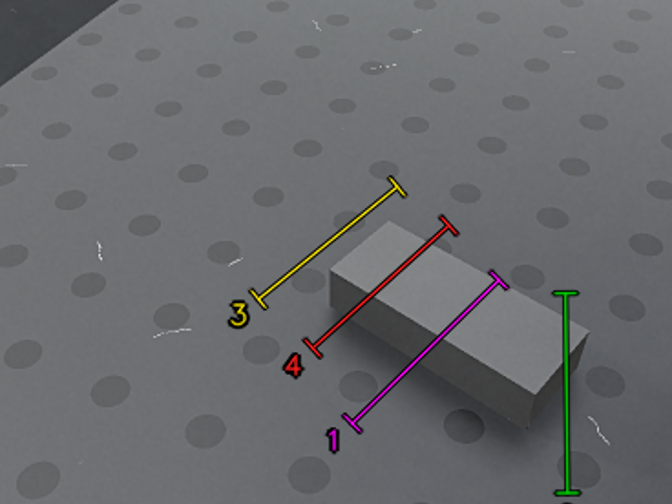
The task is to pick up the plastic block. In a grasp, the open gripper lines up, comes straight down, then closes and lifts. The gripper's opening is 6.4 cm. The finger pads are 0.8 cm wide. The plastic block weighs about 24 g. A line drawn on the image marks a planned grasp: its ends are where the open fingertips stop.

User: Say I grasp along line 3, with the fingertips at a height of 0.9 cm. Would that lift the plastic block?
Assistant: No.
